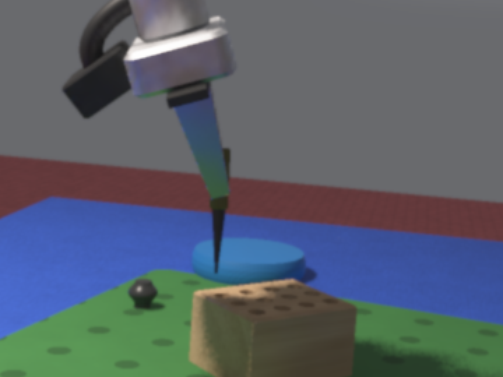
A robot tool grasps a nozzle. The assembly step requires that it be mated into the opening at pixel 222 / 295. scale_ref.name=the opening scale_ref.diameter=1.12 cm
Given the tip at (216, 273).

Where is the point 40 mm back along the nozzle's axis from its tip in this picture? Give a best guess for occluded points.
(218, 206)

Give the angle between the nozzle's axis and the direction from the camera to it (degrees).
85°

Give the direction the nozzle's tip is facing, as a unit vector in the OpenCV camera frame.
[-0.04, 1.00, -0.06]

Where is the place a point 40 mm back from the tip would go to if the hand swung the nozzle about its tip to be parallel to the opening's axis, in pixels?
(220, 207)

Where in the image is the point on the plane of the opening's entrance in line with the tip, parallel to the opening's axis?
(213, 313)

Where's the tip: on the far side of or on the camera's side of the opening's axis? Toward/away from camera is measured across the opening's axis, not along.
camera's side

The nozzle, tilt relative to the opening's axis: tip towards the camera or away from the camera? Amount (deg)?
towards, 10°

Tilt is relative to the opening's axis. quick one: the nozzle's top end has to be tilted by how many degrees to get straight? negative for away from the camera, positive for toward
+10°
